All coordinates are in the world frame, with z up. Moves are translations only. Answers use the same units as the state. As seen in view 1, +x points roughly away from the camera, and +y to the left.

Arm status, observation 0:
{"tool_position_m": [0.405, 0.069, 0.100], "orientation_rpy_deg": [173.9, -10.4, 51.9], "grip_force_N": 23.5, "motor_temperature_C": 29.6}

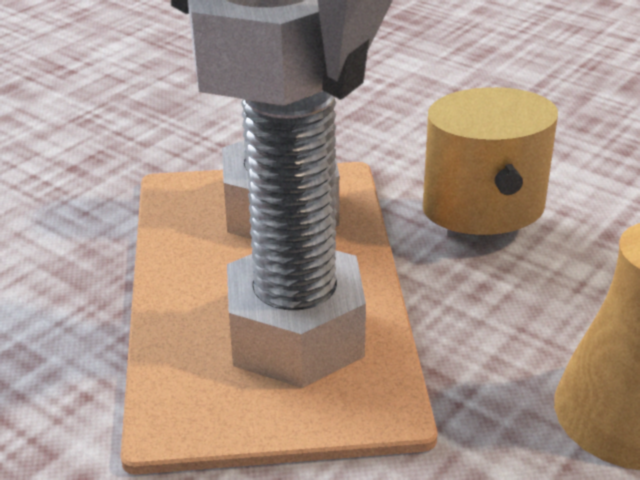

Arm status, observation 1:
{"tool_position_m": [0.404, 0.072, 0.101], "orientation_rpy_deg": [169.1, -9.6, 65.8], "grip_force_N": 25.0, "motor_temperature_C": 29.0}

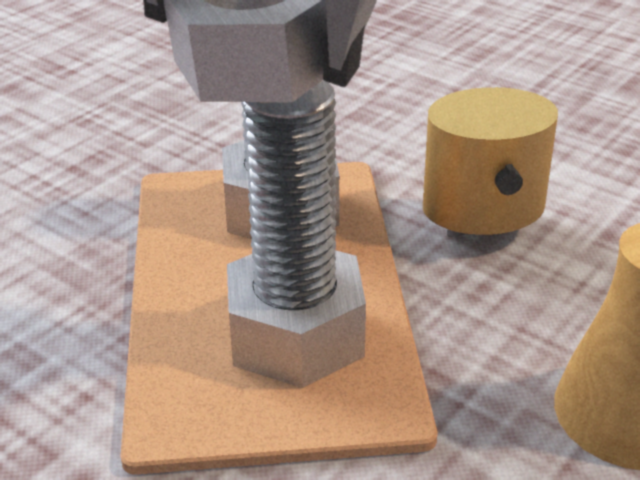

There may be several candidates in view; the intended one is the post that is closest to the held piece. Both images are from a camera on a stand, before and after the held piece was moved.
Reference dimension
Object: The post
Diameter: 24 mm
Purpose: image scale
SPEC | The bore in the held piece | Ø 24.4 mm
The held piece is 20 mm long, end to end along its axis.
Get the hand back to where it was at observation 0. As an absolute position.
[0.405, 0.069, 0.100]
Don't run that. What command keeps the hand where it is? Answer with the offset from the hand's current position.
[0.000, 0.000, 0.000]
